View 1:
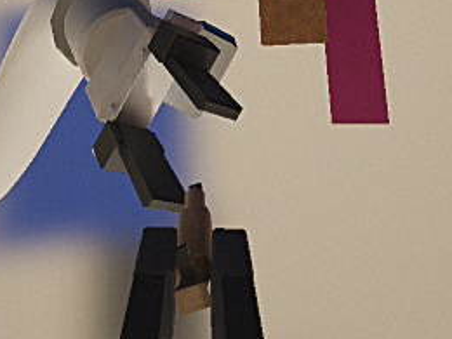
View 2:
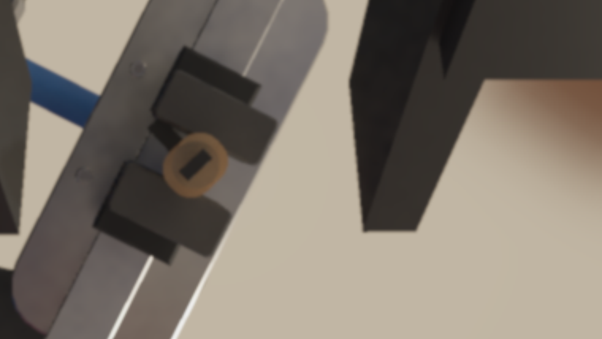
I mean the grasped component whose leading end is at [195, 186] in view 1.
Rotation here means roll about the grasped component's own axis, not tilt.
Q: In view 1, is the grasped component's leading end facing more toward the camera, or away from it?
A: Away
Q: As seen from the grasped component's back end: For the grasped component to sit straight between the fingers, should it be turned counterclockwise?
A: No
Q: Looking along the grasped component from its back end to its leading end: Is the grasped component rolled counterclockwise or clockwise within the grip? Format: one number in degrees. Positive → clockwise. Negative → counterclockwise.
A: -20
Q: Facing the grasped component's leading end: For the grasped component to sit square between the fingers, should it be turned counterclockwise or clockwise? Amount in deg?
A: Counterclockwise, 20 degrees
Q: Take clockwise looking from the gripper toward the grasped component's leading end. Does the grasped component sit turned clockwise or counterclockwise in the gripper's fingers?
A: Counterclockwise
